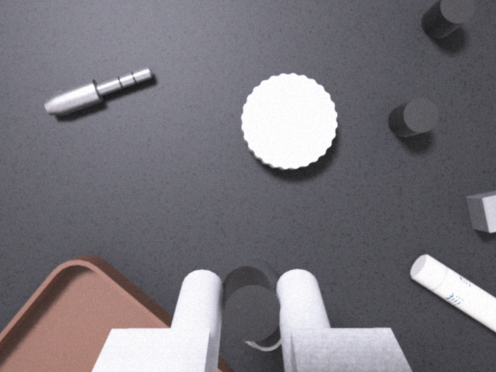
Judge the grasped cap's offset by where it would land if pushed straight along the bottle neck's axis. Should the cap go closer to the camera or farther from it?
Farther
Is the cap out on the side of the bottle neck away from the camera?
No
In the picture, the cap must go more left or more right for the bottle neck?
More right
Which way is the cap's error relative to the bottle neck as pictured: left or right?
Left
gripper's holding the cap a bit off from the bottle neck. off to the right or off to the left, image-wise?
to the left
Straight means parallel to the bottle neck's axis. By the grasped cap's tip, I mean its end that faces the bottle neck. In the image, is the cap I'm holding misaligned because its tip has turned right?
No
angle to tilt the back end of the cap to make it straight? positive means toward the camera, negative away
+3°
